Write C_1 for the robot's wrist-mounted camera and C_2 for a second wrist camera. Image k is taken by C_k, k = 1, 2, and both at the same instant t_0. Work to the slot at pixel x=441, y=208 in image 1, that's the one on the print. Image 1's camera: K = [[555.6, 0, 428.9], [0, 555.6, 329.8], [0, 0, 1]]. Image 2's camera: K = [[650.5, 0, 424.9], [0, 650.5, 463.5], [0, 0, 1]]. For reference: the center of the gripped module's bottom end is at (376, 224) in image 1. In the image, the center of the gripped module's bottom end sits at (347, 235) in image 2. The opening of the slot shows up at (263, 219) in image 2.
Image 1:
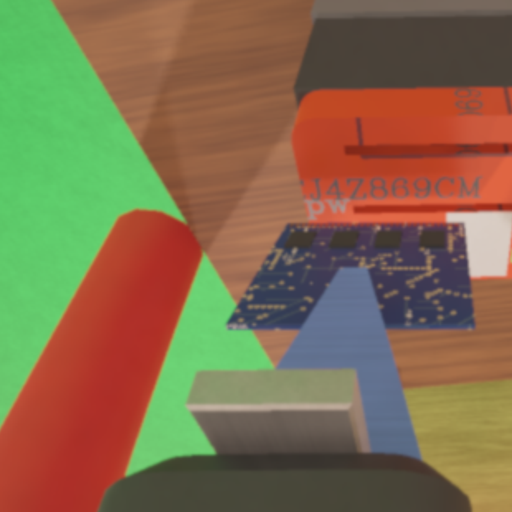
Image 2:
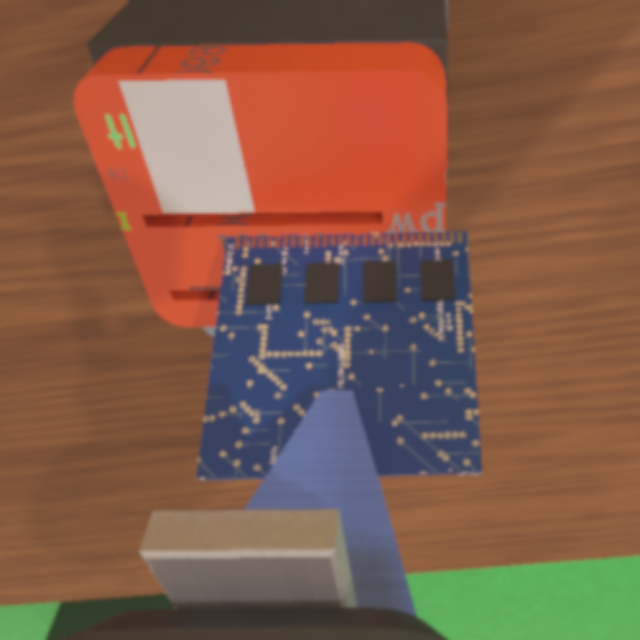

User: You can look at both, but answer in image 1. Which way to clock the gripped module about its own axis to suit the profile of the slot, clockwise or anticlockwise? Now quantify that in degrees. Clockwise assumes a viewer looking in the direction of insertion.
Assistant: 0 deg
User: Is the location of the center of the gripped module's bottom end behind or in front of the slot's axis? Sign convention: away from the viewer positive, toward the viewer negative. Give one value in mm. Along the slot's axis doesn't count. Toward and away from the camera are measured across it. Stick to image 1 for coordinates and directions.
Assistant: 1.3
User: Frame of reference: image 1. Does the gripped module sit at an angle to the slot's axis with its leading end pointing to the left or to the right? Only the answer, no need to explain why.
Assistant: Right
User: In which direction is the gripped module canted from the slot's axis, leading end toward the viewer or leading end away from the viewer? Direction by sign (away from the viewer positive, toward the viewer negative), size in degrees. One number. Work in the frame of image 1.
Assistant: 17
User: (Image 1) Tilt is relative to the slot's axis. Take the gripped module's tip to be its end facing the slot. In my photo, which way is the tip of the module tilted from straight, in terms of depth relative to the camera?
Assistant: Away from the camera
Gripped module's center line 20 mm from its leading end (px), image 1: (369, 248)
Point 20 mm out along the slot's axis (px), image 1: (443, 245)
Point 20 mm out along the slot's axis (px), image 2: (249, 261)
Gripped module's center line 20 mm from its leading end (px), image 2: (345, 299)
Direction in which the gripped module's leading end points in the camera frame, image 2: [-0.02, -0.92, 0.40]
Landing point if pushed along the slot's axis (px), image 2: (350, 218)
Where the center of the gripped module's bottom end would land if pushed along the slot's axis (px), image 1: (377, 209)
